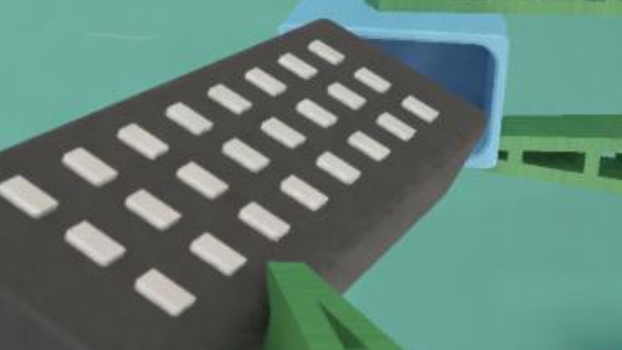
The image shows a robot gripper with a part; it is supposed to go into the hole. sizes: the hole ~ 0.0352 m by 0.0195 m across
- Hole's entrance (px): (385, 96)
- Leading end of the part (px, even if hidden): (379, 107)
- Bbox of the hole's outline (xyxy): [280, 34, 498, 159]
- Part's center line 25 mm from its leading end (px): (326, 142)
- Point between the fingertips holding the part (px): (61, 318)
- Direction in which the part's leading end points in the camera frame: [0.49, -0.27, 0.83]
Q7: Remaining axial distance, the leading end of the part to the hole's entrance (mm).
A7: Hard to tell from nearly end-on: probably 0 to 18 mm. A look from the side would help.
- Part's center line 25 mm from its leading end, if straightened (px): (369, 144)
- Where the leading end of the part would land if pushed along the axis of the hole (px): (382, 95)
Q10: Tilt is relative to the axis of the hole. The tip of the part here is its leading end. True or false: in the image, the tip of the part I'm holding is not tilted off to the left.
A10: True
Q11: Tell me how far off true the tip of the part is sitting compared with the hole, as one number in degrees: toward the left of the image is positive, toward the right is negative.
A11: -14°
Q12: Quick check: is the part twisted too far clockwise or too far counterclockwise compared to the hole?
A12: clockwise
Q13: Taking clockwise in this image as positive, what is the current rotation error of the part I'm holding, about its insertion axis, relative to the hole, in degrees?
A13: +25°
